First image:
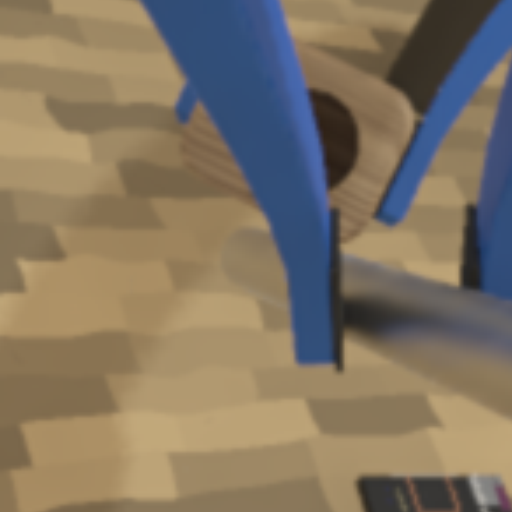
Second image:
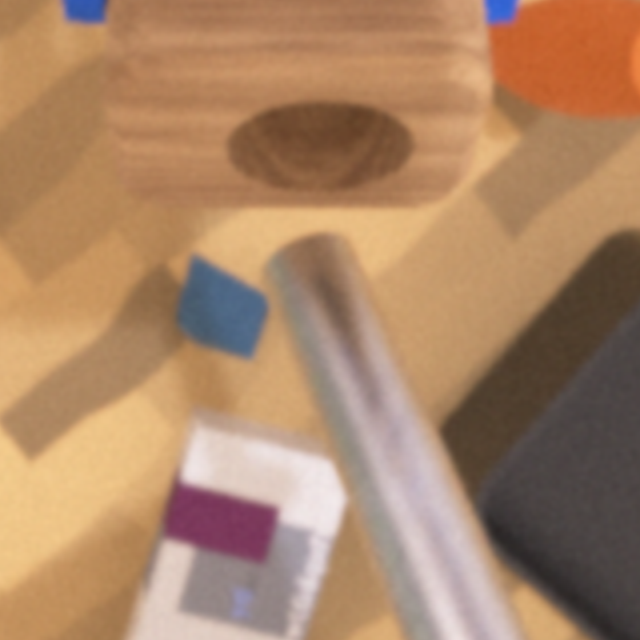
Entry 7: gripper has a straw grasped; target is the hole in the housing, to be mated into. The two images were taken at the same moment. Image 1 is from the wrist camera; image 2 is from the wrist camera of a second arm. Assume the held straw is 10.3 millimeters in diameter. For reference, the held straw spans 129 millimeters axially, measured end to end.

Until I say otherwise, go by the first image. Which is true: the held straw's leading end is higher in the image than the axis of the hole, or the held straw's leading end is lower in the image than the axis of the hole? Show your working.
Tip at (250, 258), hole at (307, 142)
Gap along the axis ≈ 1.9 mm
Pushed straight in, it lands at (251, 257)
Its miss has a component of 114.6 px down in the image
Scale that way ≈ 6.12 px/mm
Offset = 114.6 / 6.12 = 18.7 mm
So: lower
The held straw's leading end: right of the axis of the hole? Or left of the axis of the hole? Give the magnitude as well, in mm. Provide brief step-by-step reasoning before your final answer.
Tip at (250, 258), hole at (307, 142)
Gap along the axis ≈ 1.9 mm
Pushed straight in, it lands at (251, 257)
Its miss has a component of 57.3 px left
Scale that way ≈ 5.97 px/mm
Offset = 57.3 / 5.97 = 9.6 mm
So: left, 9.6 mm
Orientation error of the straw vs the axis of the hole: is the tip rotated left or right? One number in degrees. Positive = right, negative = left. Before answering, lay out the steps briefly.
Tip at (250, 258)
50 mm back along its center line: (344, 294)
If it were straight, that would be at (209, 296)
The difference has a component of 132.5 px right
At about 7.69 px/mm, that's 132.5 / 7.69 = 17.2 mm
Its back end leans asin(17.2 / 50) = 20° that way, so its tip points left
So: -20
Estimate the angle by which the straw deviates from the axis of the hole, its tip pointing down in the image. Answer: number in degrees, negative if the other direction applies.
0
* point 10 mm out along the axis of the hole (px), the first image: (303, 143)
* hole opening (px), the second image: (319, 149)
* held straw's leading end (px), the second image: (306, 262)
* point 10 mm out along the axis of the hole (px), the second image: (323, 248)
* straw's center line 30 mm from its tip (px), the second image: (418, 527)
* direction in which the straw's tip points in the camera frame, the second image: [-0.31, -0.72, 0.62]
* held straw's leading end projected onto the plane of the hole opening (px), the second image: (305, 246)
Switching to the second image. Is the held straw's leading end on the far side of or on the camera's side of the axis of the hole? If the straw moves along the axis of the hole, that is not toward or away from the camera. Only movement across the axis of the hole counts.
far side
